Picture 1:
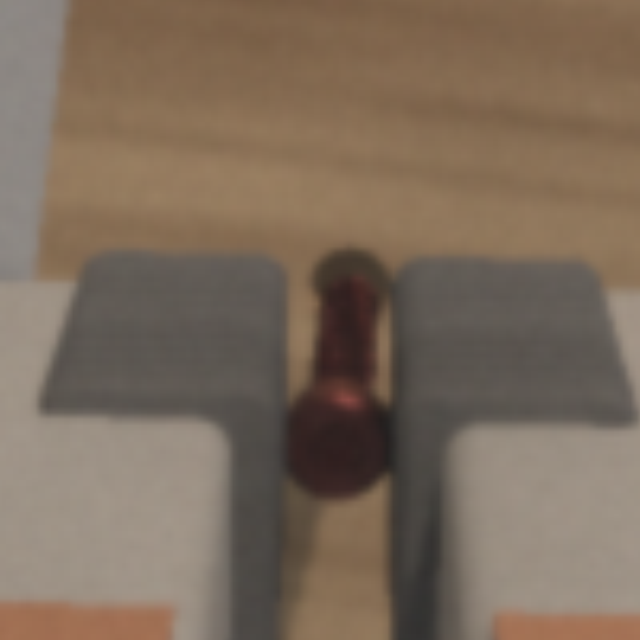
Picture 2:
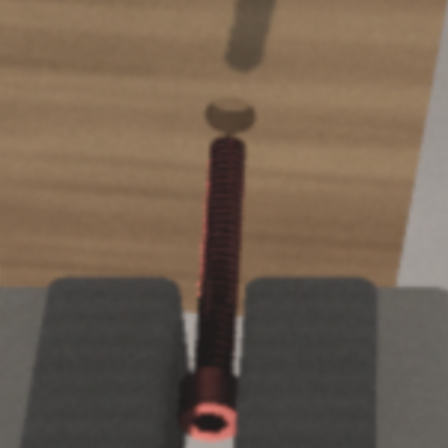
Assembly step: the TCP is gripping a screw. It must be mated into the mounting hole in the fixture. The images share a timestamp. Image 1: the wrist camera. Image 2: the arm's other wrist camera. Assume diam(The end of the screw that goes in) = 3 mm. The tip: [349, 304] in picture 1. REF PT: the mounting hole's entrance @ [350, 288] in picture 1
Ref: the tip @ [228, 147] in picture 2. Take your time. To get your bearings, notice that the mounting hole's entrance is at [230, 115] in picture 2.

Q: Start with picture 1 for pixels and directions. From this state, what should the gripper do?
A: It's lined up and straight, so slide it straight in.
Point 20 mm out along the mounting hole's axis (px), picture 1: [345, 388]
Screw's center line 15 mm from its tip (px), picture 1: [342, 380]
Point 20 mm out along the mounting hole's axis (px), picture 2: [215, 306]
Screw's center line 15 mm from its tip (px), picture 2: [218, 291]
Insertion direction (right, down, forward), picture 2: [-0.01, -0.71, 0.71]
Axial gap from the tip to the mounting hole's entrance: 3.6 mm
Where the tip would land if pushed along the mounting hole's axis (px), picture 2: [230, 115]
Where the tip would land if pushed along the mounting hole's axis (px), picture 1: [350, 288]
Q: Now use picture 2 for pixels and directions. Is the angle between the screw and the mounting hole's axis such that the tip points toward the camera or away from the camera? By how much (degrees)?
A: Away, 0.1 degrees
